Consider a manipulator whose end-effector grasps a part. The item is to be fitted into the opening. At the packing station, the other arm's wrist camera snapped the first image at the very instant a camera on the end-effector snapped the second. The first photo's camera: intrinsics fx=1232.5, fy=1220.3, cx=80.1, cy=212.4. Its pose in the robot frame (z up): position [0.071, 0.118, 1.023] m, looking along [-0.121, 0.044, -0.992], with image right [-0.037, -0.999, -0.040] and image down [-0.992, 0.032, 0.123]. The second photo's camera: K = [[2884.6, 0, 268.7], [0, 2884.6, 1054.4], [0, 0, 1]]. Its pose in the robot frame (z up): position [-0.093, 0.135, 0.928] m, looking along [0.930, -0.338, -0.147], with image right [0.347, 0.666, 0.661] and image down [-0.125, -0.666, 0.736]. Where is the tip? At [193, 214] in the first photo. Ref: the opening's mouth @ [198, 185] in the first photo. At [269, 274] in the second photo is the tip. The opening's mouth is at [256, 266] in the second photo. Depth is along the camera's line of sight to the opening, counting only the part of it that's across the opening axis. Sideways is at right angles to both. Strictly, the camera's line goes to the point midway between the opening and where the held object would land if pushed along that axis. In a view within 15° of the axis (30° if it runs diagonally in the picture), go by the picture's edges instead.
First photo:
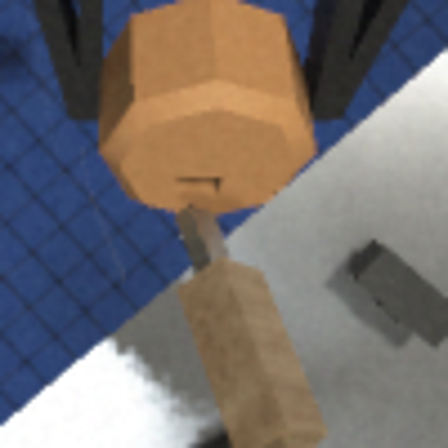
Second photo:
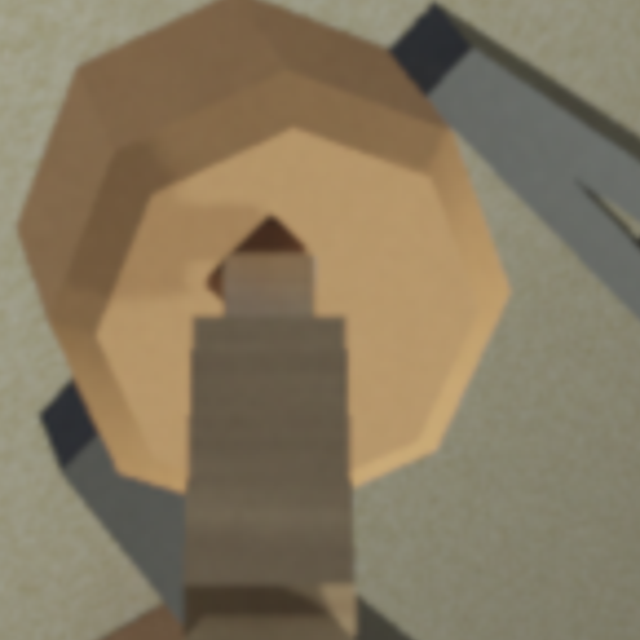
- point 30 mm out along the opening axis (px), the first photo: [214, 406]
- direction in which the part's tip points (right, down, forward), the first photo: [-0.25, -0.79, 0.55]
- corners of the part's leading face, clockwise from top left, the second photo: [223, 251], [314, 251], [314, 296], [224, 296]
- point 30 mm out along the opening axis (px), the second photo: [383, 516]
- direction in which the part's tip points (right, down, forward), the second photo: [0.00, -0.73, 0.69]
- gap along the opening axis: 4 mm
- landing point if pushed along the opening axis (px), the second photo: [254, 246]
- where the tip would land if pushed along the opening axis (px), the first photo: [192, 189]

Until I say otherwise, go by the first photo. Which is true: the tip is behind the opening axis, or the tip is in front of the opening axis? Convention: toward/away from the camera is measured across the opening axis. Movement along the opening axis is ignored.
behind

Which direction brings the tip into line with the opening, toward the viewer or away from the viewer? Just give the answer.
toward

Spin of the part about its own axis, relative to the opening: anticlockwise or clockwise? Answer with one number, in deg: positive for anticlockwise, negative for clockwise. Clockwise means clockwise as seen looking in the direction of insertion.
-43

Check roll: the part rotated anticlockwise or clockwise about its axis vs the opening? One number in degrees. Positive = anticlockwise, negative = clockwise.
-43

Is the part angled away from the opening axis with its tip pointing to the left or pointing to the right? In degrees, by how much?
14 deg left

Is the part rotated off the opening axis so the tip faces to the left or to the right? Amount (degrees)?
14 deg left

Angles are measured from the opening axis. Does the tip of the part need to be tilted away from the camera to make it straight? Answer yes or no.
yes

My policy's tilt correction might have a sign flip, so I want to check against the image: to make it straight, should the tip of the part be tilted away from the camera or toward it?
The tip should be tilted away from the camera.
